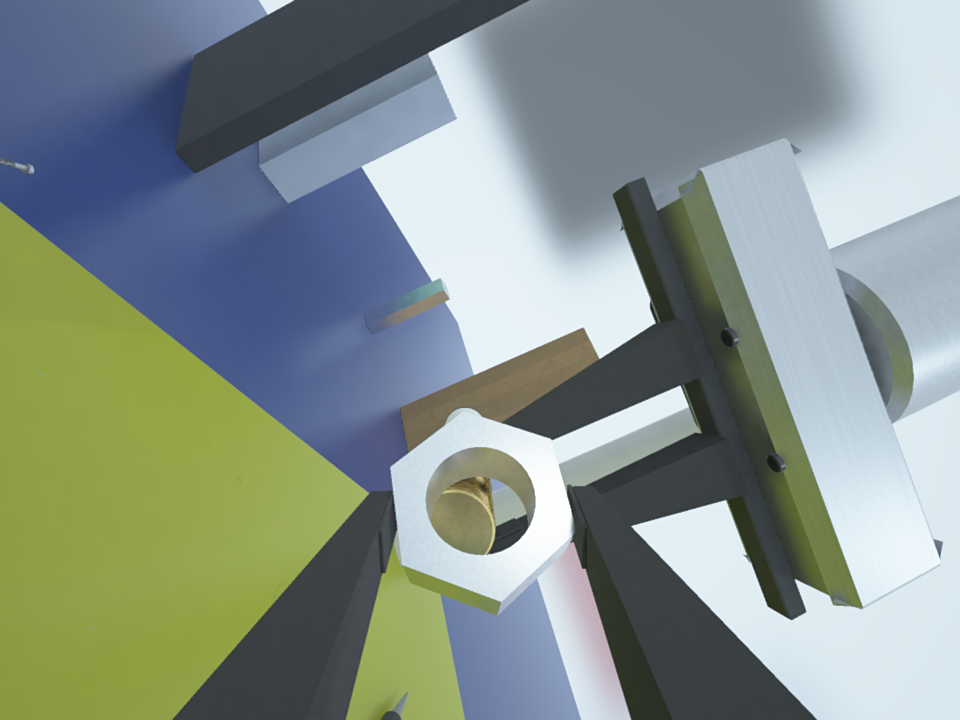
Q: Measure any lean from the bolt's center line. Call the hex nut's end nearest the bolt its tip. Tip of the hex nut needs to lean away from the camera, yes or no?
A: No
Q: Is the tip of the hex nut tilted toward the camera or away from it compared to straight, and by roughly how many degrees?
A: Away from the camera, 33°
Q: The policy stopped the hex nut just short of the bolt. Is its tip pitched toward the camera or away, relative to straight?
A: Its tip is pitched away from the camera.
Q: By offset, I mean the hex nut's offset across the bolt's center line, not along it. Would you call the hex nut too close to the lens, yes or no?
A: Yes
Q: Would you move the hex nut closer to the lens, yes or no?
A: No
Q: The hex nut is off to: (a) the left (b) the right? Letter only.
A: b
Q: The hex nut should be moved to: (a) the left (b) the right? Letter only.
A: a
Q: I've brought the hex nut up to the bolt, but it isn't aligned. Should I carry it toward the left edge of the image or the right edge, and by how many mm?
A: The left edge, 5.6 mm
